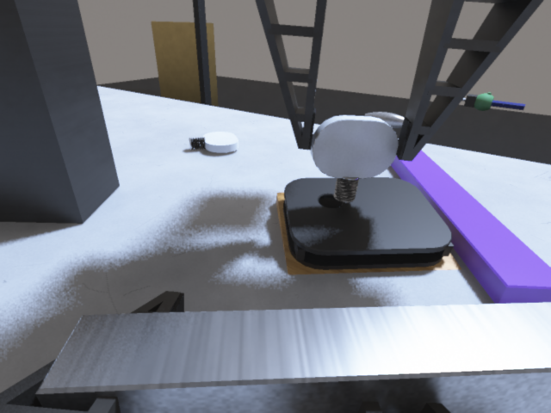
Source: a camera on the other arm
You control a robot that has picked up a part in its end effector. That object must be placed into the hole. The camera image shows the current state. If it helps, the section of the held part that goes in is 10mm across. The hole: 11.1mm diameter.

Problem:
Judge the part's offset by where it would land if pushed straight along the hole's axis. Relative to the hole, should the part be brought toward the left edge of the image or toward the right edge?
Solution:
It should be brought toward the left edge.
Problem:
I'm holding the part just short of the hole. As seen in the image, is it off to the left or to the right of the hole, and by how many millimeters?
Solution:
To the right, 6 mm
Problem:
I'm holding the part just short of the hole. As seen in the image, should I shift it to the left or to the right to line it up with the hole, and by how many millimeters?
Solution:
To the left, 6 mm
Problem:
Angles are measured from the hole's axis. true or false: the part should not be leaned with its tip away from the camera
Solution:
false
